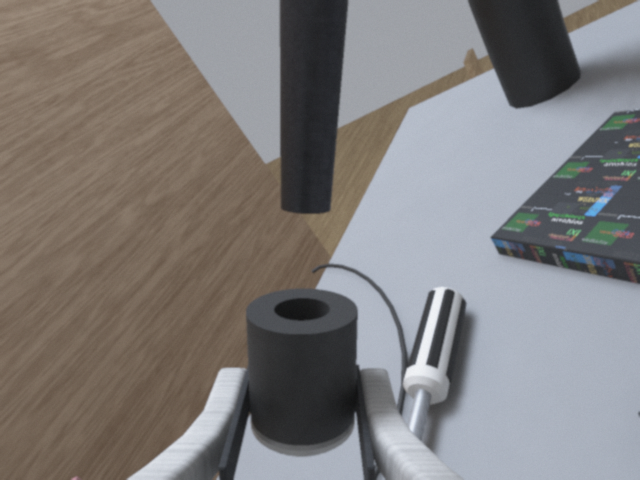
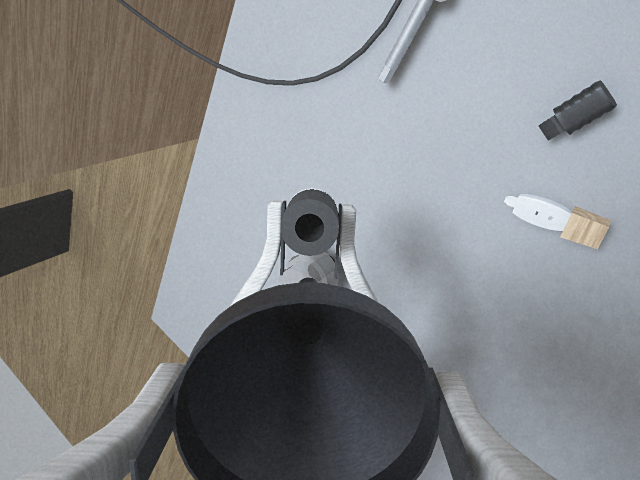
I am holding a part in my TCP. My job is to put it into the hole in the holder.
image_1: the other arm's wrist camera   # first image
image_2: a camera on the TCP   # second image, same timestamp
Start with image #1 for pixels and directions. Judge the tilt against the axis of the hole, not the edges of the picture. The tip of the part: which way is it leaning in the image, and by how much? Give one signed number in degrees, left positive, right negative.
3°

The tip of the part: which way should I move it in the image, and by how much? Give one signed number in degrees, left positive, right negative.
-3°

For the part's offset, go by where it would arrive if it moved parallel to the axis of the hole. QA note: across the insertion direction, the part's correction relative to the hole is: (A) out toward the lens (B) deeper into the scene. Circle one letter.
B

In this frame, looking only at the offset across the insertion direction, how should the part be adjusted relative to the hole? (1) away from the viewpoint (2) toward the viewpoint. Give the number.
1

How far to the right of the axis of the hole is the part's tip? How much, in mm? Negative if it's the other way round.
1

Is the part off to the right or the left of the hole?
It's off to the right.

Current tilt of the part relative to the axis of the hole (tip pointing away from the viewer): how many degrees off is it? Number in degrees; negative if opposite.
0
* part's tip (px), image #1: (305, 208)
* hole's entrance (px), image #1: (302, 308)
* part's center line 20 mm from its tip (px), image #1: (310, 91)
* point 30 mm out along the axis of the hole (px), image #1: (300, 178)
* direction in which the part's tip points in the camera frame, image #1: [-0.05, 0.96, 0.26]
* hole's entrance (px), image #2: (309, 228)
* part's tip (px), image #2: (308, 288)
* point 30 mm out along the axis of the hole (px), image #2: (305, 247)
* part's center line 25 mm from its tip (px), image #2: (307, 315)
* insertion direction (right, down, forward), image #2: [0.03, -0.27, 0.96]
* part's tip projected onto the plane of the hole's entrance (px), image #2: (311, 266)
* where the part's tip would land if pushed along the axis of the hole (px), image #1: (306, 345)

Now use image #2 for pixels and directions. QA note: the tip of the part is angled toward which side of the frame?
Left

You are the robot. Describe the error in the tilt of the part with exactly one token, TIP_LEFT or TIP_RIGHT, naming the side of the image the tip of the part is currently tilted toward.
TIP_LEFT
